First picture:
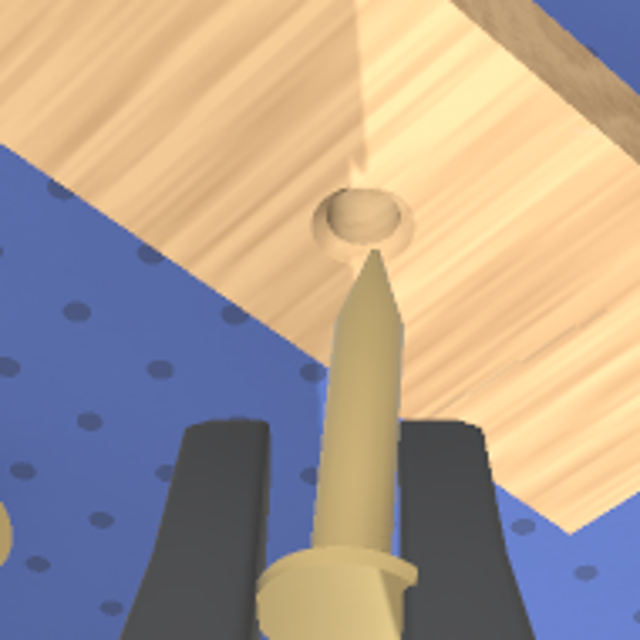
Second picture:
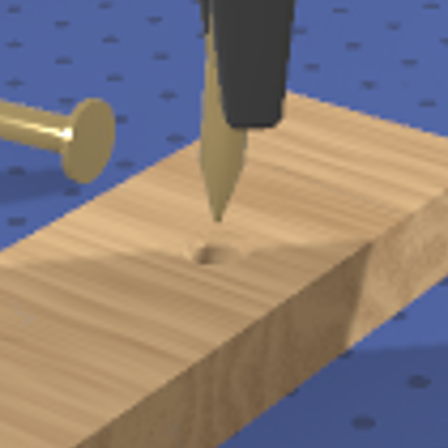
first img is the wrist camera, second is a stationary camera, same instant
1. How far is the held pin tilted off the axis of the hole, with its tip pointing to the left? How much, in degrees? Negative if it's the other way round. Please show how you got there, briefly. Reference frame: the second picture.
Tip at (217, 221)
10 mm back along its center line: (224, 130)
If it were straight, that would be at (215, 128)
The difference has a component of 8.8 px to the right
At about 10.53 px/mm, that's 8.8 / 10.53 = 0.8 mm
Its back end leans asin(0.8 / 10) = 5° that way, so its tip points to the left
Answer: 5
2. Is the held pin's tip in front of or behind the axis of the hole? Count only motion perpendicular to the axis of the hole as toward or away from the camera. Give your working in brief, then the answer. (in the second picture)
The second picture: tip at (217, 221), hole at (217, 247)
The first picture: tip at (375, 252), hole at (363, 226)
Let g be the gap along the axis, d the offset away from the second picture's camera, and s the offset to the right in the second picture
s ≈ 0.1 mm
In the second picture it looks 2.5 mm out along the axis: 0.88 g + 0.48 d = 2.5
In the first picture it looks 0.8 mm across the axis (right is positive): 0.99 d - 0.1 s = 0.8
Solving: g = 2.4 mm, d = 0.8 mm
Answer: behind
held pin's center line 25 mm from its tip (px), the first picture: (348, 588)
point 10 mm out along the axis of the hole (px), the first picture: (362, 330)
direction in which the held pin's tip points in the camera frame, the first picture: [0.06, -0.62, 0.78]
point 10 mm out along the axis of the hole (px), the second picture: (215, 155)
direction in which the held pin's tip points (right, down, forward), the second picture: [-0.07, 0.87, 0.48]
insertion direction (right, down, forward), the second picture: [0.01, 0.90, 0.44]
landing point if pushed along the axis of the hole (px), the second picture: (217, 243)
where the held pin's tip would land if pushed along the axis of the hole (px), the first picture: (375, 228)
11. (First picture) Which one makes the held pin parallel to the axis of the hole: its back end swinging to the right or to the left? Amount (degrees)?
right, 3°
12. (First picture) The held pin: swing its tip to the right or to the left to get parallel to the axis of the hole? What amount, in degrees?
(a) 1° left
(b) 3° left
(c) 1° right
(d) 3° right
b
